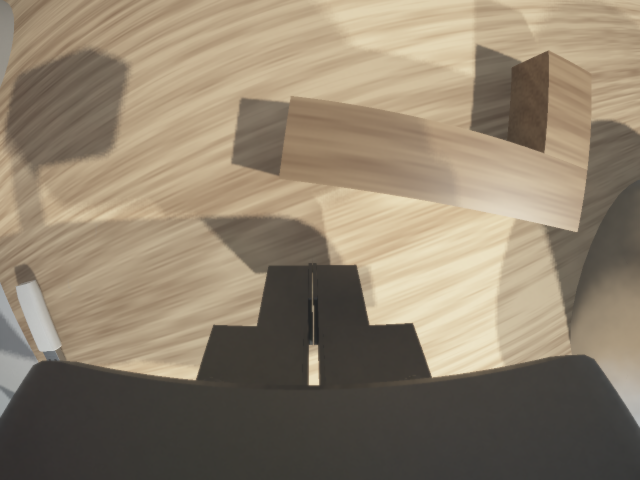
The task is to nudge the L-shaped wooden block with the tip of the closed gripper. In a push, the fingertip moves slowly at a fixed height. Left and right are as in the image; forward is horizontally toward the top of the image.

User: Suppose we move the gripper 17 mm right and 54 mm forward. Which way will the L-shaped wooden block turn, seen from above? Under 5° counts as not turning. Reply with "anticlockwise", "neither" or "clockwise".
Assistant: clockwise

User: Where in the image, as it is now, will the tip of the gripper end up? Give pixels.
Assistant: (365, 121)

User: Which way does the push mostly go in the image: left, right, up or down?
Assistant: up

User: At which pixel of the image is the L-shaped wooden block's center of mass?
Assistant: (480, 151)

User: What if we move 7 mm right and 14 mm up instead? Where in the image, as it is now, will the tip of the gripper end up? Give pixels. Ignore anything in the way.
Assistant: (337, 302)

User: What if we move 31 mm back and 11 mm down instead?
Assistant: (313, 349)

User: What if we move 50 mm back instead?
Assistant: (313, 401)

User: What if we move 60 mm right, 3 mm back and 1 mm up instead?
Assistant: (476, 289)
